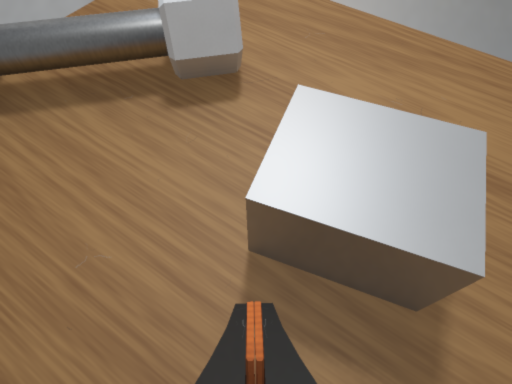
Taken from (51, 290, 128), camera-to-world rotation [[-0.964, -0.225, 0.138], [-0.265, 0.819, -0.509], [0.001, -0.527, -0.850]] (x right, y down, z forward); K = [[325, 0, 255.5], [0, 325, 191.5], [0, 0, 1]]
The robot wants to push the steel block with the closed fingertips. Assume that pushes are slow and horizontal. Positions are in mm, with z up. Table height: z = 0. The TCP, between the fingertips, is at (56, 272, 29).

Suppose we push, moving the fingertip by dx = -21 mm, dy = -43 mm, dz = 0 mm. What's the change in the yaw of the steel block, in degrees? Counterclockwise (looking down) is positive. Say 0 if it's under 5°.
0

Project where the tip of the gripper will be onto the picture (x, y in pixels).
(344, 207)

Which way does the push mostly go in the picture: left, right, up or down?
up

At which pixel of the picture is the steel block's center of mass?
(356, 196)

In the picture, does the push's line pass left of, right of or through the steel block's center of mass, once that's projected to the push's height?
Through it
